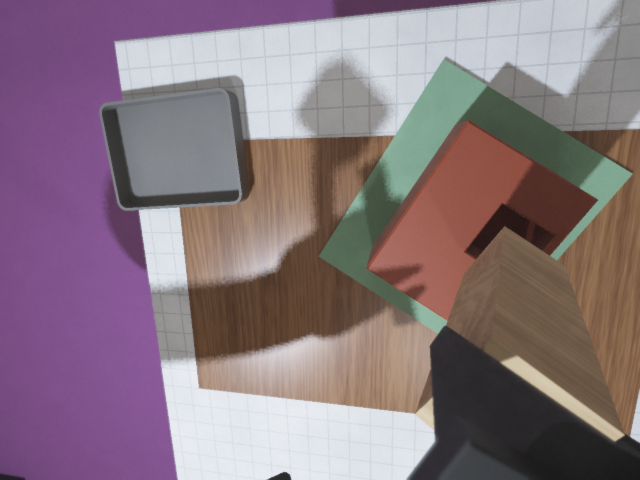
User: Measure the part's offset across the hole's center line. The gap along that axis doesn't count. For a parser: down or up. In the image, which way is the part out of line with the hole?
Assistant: down

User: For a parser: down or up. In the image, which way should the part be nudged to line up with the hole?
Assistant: up

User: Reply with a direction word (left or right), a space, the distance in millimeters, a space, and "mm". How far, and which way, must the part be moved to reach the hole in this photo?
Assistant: right 4.3 mm

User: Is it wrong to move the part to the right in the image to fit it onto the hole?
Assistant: No

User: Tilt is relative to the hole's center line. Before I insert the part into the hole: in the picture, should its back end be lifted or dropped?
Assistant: Lifted

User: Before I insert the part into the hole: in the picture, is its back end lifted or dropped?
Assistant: Dropped

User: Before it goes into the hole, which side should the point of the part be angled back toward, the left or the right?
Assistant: It should be angled back toward the left.

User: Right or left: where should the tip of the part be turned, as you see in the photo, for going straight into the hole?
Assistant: left
